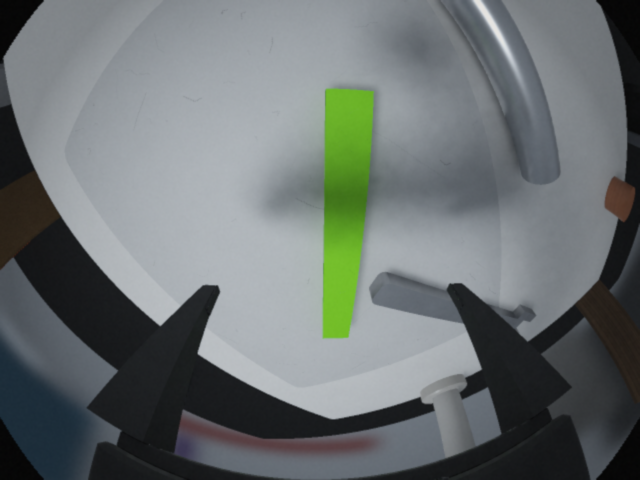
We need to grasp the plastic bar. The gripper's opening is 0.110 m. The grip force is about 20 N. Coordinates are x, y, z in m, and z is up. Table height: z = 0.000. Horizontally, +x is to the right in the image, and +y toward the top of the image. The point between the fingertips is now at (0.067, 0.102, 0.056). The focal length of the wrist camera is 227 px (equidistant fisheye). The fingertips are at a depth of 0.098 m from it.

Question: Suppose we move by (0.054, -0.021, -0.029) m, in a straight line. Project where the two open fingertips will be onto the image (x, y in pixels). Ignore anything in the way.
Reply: (332, 281) and (481, 274)

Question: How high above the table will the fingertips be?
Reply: 0.027 m

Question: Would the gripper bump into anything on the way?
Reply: No

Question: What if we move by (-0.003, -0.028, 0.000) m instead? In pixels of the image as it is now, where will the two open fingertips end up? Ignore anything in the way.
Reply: (229, 324) and (426, 322)

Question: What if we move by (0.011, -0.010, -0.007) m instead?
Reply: (248, 294) and (451, 290)
